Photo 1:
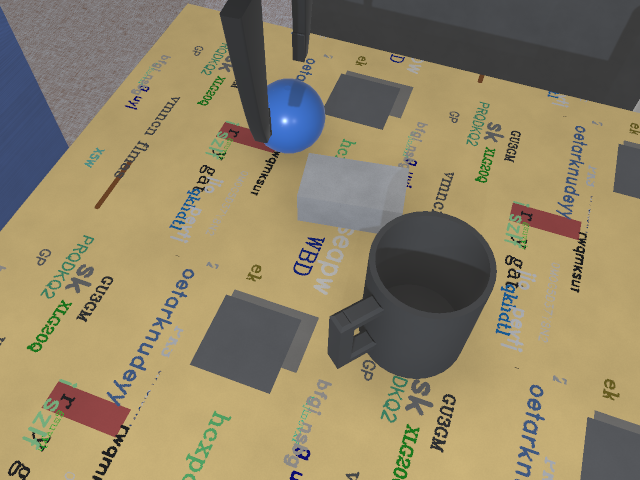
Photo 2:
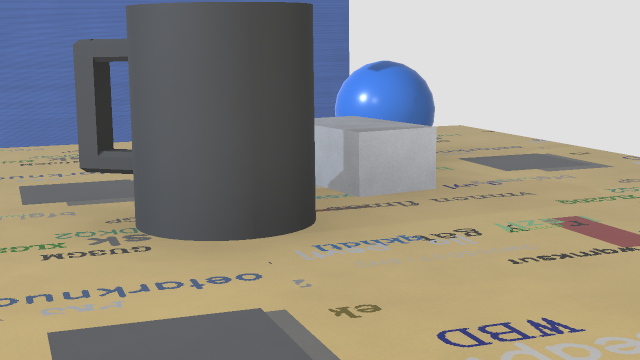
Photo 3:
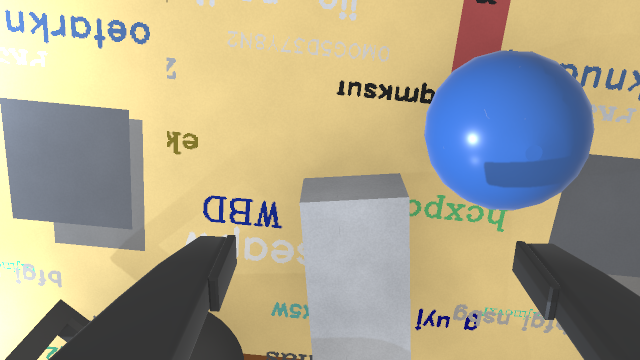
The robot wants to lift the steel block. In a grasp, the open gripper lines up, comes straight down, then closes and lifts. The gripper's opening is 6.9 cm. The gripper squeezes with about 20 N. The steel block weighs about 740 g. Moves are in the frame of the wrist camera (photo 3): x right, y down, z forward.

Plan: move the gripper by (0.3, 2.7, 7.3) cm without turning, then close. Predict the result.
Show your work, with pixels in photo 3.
Open fingertips: (273, 293) and (450, 297)
Their height above the table: 3.9 cm
Way in: clear.
Between the pads: nothing. They close 1.0 cm short of it.
Answer: The fingers miss it, and close on air.
